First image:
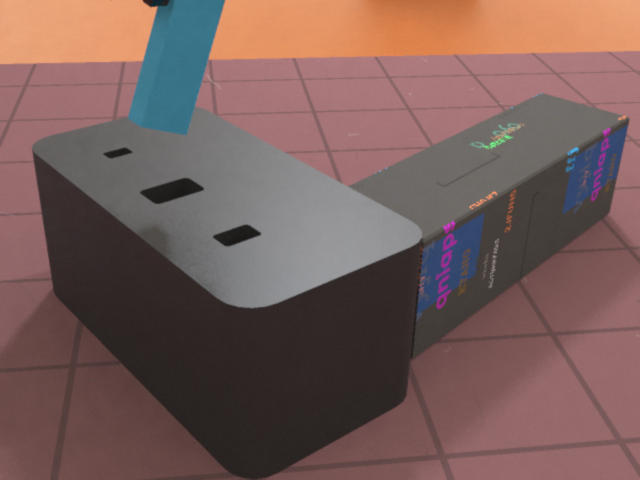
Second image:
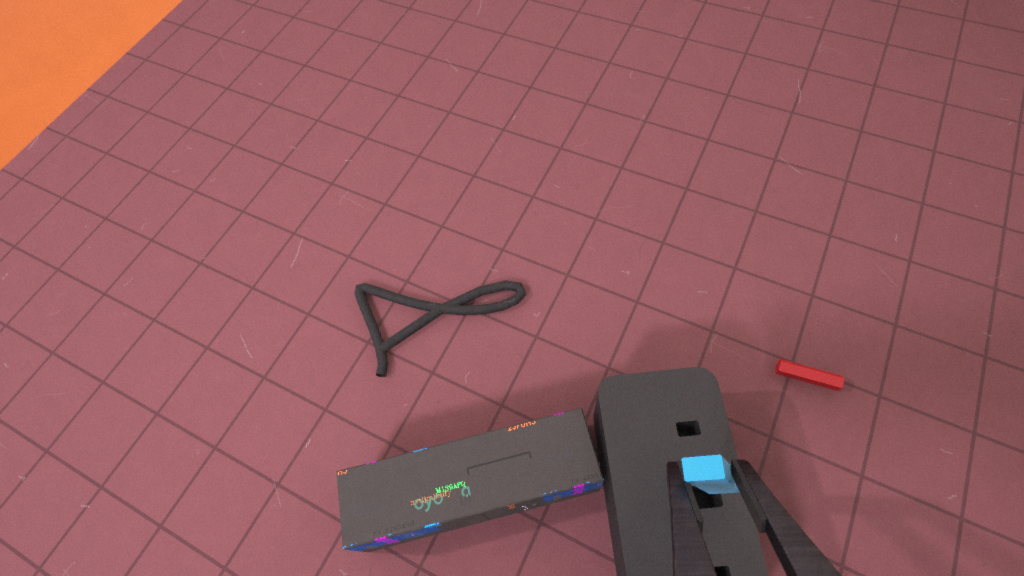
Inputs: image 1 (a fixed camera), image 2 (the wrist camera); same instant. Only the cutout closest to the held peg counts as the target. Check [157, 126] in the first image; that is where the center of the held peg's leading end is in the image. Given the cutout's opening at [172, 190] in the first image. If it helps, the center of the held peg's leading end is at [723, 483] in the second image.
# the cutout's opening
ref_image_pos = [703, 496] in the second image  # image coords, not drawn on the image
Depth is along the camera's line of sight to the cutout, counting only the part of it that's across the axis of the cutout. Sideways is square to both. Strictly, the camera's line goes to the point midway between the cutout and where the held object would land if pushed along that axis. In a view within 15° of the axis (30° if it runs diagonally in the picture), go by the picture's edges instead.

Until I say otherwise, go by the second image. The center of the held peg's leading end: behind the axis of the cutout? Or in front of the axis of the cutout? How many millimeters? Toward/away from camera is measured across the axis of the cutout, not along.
4.4 mm behind
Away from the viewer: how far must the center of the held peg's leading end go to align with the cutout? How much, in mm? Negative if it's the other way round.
-4.4
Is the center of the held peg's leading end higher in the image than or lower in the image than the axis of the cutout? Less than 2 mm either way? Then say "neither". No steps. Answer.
neither
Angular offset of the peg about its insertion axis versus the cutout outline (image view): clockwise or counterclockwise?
clockwise
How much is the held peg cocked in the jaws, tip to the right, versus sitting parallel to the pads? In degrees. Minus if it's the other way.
+21
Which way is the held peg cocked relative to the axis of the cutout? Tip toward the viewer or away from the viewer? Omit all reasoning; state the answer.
Away
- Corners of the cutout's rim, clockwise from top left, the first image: [137, 191], [187, 176], [206, 189], [156, 205]
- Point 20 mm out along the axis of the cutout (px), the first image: [166, 108]
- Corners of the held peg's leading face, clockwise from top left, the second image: [705, 474], [738, 472], [742, 492], [708, 494]
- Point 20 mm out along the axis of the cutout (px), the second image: [716, 489]
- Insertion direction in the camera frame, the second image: [0.08, 0.45, 0.89]
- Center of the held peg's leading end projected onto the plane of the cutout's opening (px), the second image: [712, 489]
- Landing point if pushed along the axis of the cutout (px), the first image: [162, 198]
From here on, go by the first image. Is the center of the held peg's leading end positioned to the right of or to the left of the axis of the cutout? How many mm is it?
2.3 mm left
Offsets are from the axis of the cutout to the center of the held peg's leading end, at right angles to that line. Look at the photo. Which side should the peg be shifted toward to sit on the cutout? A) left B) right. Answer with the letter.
B
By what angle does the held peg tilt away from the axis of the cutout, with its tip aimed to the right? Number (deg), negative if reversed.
-19
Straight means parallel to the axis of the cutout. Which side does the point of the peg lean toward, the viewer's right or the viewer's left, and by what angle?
The viewer's left, 19°
